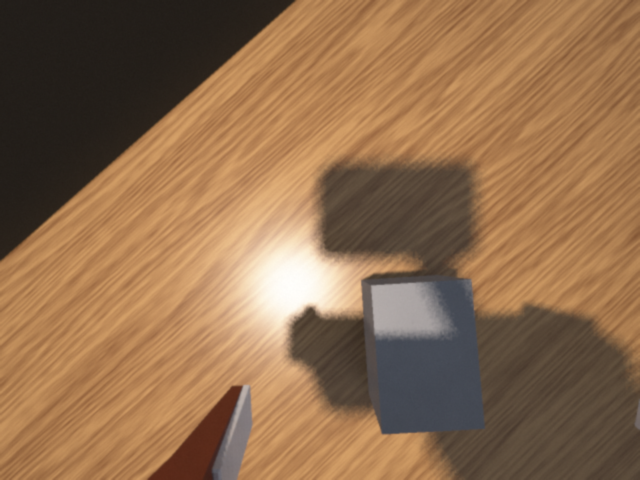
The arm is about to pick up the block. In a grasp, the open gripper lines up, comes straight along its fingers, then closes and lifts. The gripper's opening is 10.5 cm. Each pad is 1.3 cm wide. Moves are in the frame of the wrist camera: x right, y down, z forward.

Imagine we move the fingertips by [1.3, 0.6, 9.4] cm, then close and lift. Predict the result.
It's held firmly, and lifts cleanly.

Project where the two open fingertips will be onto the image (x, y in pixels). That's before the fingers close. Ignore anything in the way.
[308, 334] and [504, 333]

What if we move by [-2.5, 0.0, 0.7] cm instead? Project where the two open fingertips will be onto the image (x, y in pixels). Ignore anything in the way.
[171, 393] and [528, 393]

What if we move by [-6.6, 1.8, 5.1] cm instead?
[117, 391] and [367, 391]
